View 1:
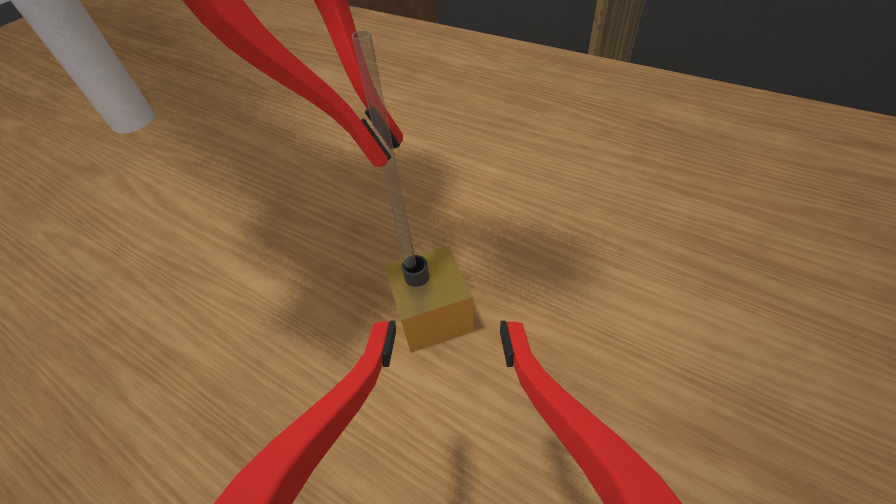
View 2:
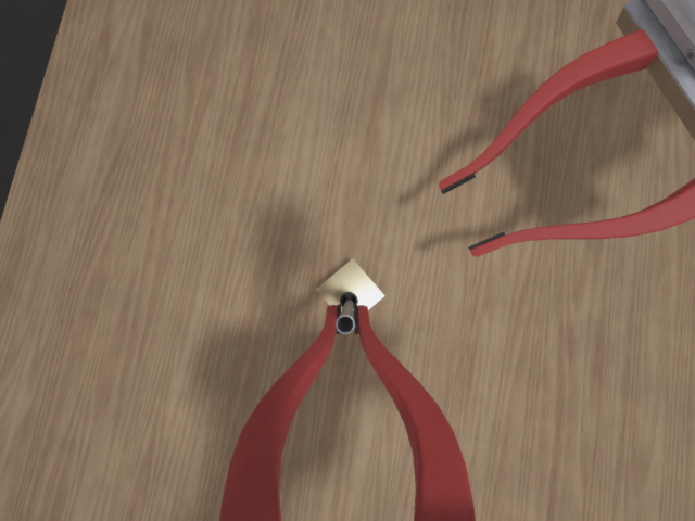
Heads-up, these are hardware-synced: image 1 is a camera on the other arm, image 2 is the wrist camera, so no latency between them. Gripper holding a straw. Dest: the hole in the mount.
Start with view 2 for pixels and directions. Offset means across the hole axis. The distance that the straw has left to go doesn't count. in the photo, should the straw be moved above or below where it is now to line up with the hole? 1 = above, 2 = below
1
